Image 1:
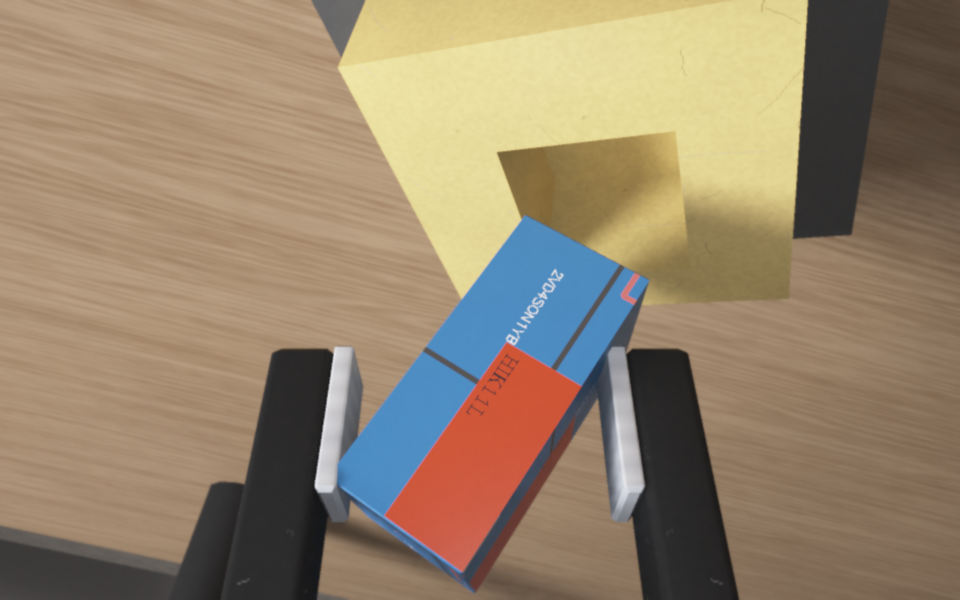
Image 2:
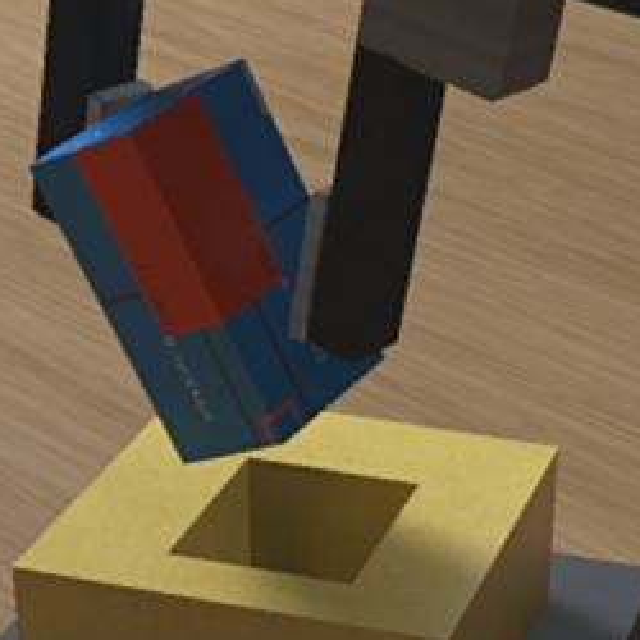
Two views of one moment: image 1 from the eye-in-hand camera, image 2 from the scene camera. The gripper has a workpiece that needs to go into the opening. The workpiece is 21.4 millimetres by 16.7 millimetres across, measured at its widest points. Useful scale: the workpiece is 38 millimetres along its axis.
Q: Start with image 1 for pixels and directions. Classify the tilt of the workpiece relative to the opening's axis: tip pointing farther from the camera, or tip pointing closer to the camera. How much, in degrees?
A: Closer, 7°

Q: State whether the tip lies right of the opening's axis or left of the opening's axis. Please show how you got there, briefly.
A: Tip at [580, 288], opening at [600, 214]
Gap along the axis ≈ 13.3 mm
Pushed straight in, it lands at [587, 212]
Its miss has a component of 12.9 px left
Scale that way ≈ 7.19 px/mm
Offset = 12.9 / 7.19 = 1.8 mm
Answer: Left

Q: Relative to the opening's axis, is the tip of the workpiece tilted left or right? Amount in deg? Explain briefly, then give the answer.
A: Tip at [580, 288]
30 mm back along its center line: [448, 481]
If it were straight, that would be at [558, 514]
The difference has a component of 117.0 px left
At about 8.95 px/mm, that's 117.0 / 8.95 = 13.1 mm
Its rear end leans asin(13.1 / 30) = 26° that way, so its tip points right
Answer: Right, 26°

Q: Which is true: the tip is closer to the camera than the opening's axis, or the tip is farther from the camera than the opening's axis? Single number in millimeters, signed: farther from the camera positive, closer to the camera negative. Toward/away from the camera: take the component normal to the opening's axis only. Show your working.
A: Image 1: tip at [580, 288], opening at [600, 214]
Image 2: tip at [285, 412], opening at [297, 517]
Let g be the gap along the axis, d the offset away from image 1's camera, and s the offset to the right in image 1
s ≈ -1.8 mm
In image 1 it looks 9.6 mm out along the axis: 0.75 g + 0.67 d + 0.01 s = 9.6
In image 2 it looks 12.4 mm out along the axis: 0.89 g - 0.39 d - 0.25 s = 12.4
Solving: g = 13.2 mm, d = -0.5 mm
Answer: -0.5

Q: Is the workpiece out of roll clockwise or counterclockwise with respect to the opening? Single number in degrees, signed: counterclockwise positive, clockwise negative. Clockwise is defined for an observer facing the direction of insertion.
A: -17

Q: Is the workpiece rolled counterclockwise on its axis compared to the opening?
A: No

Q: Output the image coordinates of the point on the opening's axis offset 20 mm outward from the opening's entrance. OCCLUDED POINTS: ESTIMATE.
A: [590, 334]

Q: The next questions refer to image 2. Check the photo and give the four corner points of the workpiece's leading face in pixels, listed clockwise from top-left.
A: [183, 465], [286, 382], [385, 359], [284, 445]

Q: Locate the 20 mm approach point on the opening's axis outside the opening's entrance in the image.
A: [296, 363]

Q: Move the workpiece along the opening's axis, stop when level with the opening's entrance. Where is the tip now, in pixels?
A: [286, 512]

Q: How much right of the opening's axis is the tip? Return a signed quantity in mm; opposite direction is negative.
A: -1.3

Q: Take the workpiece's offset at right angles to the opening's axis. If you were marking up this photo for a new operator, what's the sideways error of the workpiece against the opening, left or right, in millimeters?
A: Left, 1.3 mm
